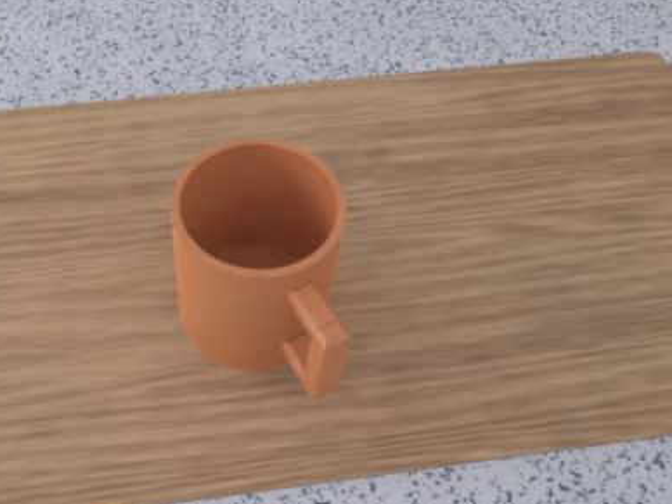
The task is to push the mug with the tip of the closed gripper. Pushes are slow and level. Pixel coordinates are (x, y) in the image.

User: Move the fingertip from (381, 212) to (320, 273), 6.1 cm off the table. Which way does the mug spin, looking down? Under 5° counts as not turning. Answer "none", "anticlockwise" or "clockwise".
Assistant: clockwise
